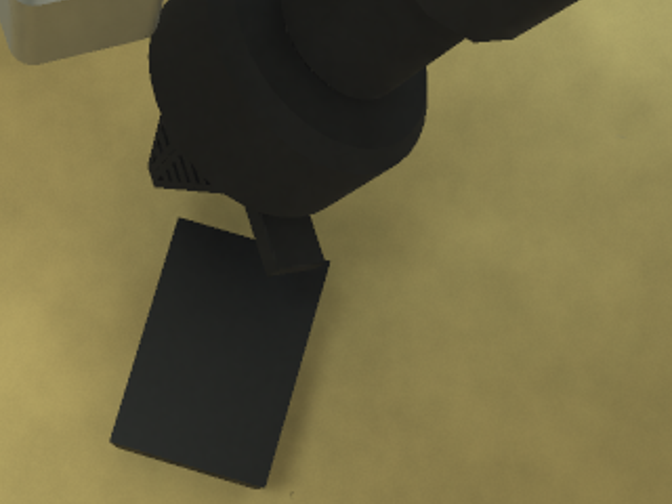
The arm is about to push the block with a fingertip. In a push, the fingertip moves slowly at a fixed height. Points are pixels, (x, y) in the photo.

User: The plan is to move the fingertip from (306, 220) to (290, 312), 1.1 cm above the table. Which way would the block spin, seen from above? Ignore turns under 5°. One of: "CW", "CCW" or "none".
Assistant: CW
